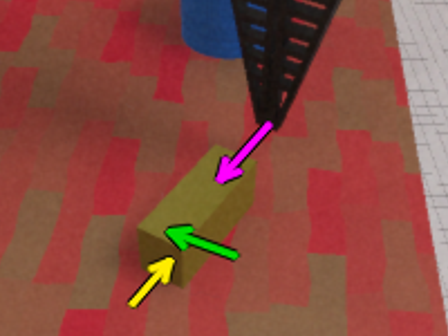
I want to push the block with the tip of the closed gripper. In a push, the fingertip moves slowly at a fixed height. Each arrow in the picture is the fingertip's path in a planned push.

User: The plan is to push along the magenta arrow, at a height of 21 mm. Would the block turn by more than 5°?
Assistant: No.
